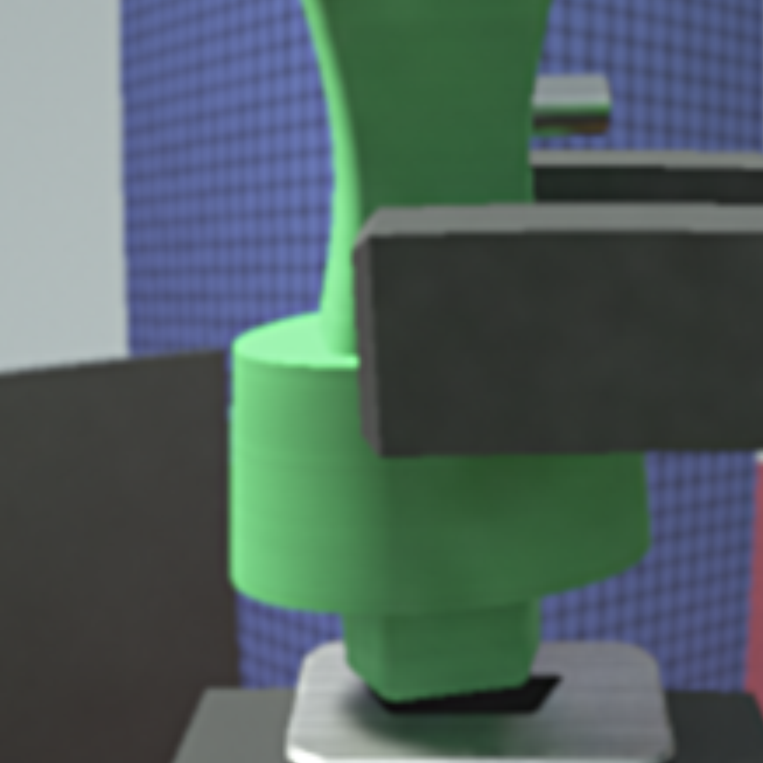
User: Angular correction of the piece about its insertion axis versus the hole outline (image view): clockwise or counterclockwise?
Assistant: clockwise

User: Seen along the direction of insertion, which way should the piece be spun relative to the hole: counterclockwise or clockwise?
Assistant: It should be spun clockwise.

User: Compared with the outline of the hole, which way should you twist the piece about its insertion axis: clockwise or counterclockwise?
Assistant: Twist it clockwise.

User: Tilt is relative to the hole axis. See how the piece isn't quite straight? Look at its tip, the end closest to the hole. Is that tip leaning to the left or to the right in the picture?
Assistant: Right

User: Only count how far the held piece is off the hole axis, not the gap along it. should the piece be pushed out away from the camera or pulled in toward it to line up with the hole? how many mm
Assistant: pulled in toward the camera, 1.4 mm

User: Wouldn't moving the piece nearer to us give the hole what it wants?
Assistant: Yes

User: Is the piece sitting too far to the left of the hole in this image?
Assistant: Yes
